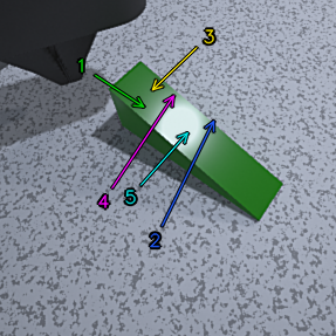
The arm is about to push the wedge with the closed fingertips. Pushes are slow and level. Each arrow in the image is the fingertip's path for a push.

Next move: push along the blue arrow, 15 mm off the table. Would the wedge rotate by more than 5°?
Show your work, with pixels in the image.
The push goes from [162, 226] to [213, 121].
In the image, it goes mostly up.
The center of mass is at [177, 130].
The push's line passes right of the center of mass.
Pushing up, right of the center of mass, turns it counterclockwise.
Answer: Yes
